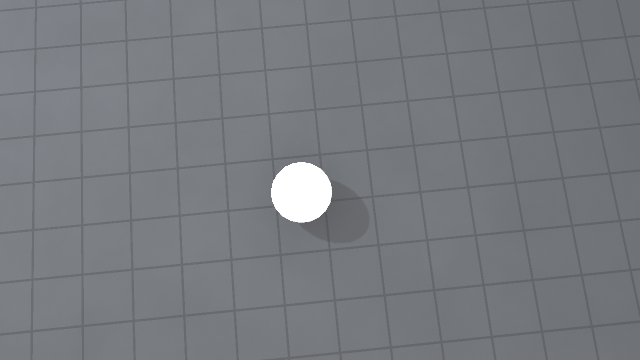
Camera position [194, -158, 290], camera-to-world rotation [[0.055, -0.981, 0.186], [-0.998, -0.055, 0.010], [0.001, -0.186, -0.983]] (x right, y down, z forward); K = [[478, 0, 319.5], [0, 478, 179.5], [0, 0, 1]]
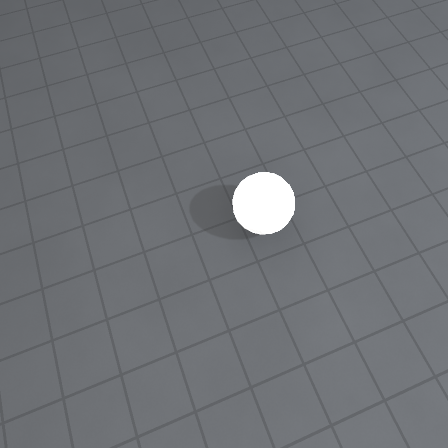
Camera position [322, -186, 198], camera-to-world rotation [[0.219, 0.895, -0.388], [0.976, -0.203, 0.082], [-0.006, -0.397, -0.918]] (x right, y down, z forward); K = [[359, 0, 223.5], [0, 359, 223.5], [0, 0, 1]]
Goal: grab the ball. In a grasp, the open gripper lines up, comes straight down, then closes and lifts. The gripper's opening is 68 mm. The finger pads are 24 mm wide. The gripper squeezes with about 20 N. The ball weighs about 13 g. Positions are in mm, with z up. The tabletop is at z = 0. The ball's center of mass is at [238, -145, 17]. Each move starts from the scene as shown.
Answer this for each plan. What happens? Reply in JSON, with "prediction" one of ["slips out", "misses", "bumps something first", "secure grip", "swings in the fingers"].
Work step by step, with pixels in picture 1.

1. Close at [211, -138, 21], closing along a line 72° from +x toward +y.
Open fingertips: [229, 217] and [342, 260]
Their height above the table: 21 mm
Way in: clear.
The fingers overlap it by 2 mm from their tips.
They meet a corner or a slope.
That's too steep for friction to hold.
Answer: {"prediction": "slips out"}

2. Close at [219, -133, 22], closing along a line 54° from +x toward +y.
Open fingertips: [230, 185] and [323, 261]
Their height above the table: 22 mm
Way in: clear.
The fingers overlap it by 9 mm from their tips.
They meet a corner or a slope.
That's too steep for friction to hold.
Answer: {"prediction": "slips out"}

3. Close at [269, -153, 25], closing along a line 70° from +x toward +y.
Open fingertips: [263, 116] and [372, 160]
Their height above the table: 25 mm
Way in: clear.
Between the pads: nothing. They close 4 mm to the side of it.
Answer: {"prediction": "misses"}

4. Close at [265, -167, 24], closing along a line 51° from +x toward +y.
Open fingertips: [298, 108] and [386, 186]
Their height above the table: 24 mm
Way in: clear.
Between the pads: nothing. They close 6 mm to the side of it.
Answer: {"prediction": "misses"}
